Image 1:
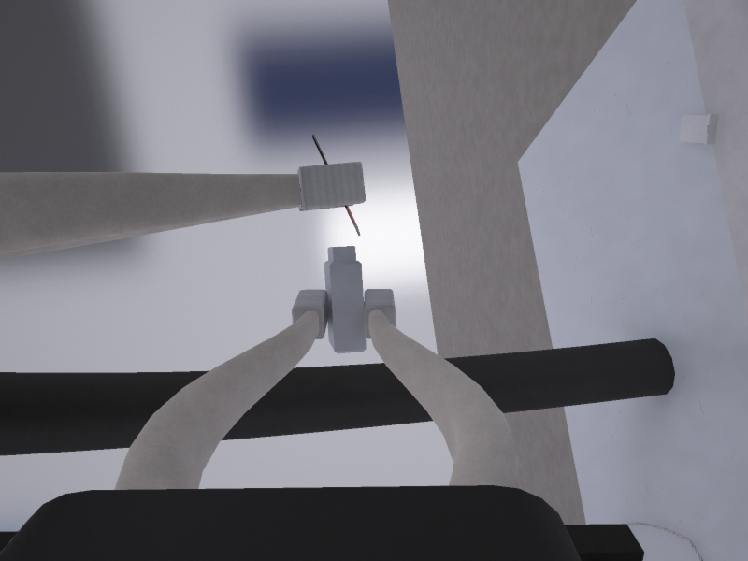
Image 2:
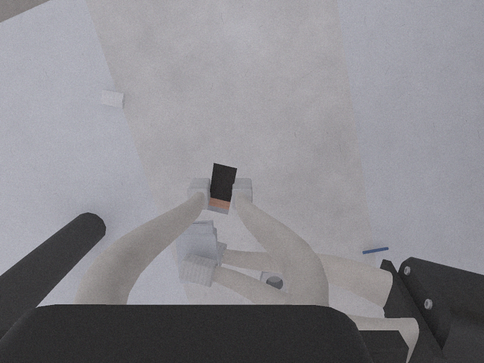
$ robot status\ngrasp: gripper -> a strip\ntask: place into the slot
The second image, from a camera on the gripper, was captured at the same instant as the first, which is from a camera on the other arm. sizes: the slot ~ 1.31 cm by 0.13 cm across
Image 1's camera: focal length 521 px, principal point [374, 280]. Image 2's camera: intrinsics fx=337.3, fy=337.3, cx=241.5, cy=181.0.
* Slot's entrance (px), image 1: [340, 246]
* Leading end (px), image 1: [358, 231]
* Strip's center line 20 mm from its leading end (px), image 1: [332, 176]
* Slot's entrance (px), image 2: [195, 223]
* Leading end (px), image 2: [217, 211]
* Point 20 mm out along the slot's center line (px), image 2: [192, 189]
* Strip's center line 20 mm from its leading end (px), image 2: [222, 185]
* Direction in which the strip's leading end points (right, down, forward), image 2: [-0.17, 0.76, 0.63]
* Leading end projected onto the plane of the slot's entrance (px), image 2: [218, 219]
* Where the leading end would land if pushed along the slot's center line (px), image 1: [359, 245]
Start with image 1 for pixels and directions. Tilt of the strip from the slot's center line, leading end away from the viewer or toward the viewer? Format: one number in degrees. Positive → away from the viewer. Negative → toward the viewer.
15.7
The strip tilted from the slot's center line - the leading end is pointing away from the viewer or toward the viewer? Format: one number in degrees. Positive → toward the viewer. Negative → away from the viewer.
-15.7
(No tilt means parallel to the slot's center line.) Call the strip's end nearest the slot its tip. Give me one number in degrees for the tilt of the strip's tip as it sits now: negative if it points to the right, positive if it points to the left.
-21.9°
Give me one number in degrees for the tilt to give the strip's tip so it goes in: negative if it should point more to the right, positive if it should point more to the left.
+21.9°
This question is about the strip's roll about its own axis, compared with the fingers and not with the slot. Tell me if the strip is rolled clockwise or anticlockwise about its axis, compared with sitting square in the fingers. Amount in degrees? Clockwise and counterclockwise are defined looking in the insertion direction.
9.6 degrees clockwise
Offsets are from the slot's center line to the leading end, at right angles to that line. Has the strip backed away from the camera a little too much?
No
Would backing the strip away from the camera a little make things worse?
No
